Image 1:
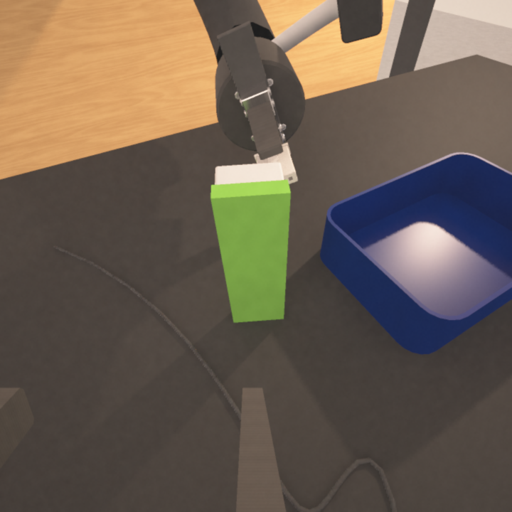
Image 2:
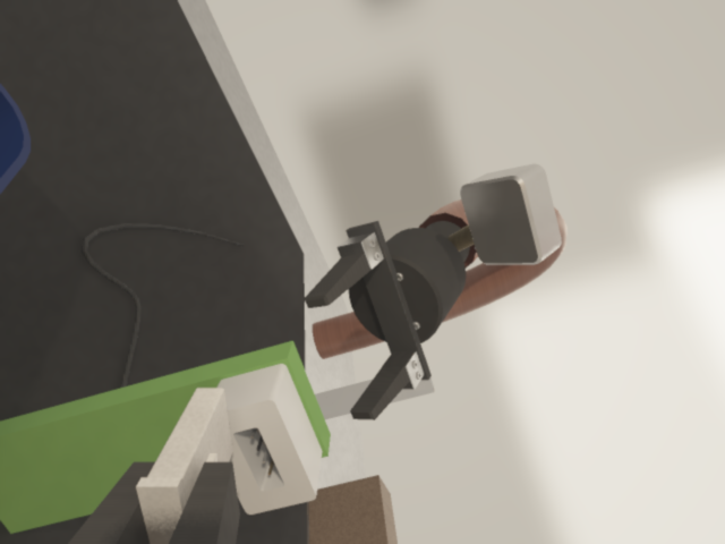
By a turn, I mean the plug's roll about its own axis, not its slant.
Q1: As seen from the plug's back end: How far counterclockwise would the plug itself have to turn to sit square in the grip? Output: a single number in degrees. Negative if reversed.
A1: 0
